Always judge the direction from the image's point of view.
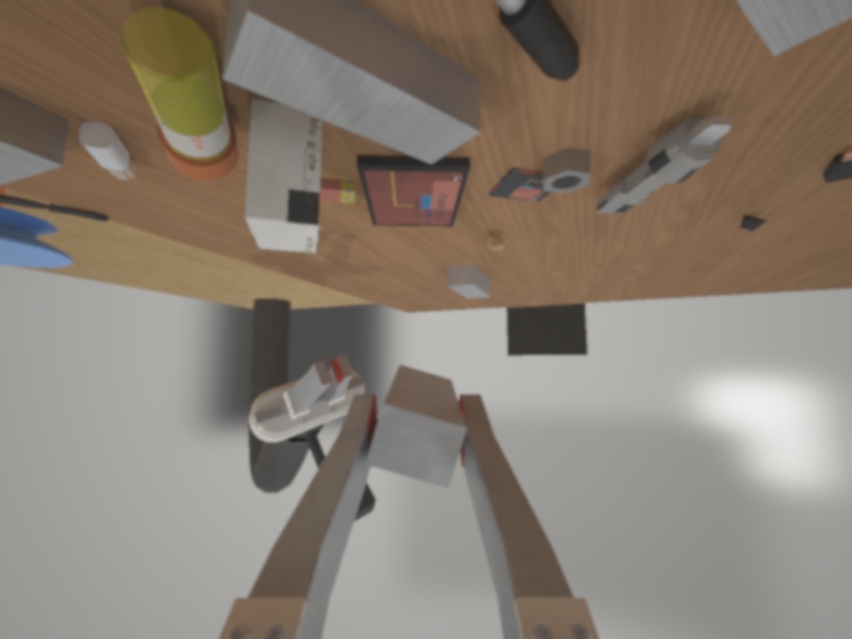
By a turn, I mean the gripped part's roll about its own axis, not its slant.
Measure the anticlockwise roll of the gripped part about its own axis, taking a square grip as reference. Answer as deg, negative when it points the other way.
-16

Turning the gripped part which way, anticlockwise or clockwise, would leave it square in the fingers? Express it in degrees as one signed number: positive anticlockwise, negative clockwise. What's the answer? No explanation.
16
